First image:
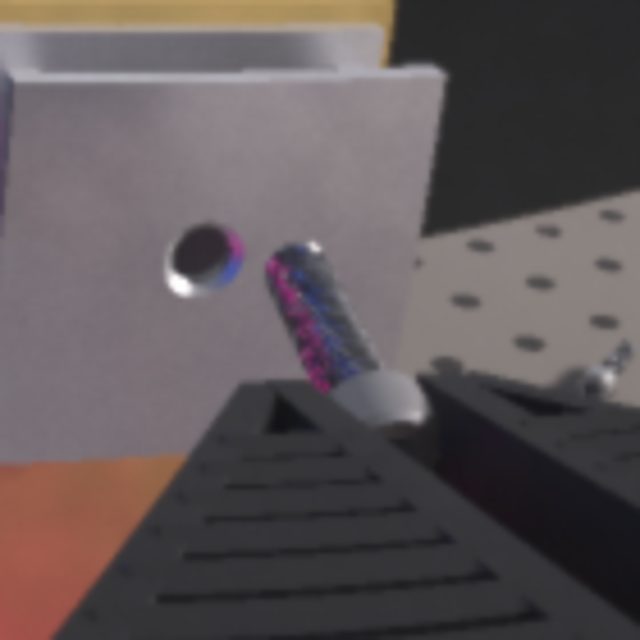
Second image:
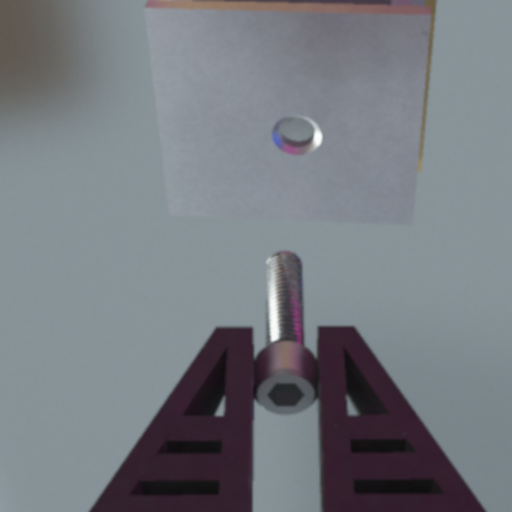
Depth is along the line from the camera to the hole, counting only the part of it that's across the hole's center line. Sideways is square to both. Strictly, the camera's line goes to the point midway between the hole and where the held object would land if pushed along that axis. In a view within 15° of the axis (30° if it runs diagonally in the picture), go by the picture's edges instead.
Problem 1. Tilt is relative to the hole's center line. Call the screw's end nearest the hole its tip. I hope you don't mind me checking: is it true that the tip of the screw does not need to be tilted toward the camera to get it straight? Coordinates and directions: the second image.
No

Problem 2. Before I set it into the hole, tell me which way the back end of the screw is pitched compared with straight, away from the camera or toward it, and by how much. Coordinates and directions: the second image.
Toward the camera by 6°

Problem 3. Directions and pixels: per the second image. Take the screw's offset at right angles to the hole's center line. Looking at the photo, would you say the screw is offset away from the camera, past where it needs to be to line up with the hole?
Yes

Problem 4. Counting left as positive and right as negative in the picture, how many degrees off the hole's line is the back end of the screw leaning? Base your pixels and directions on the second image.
-4°
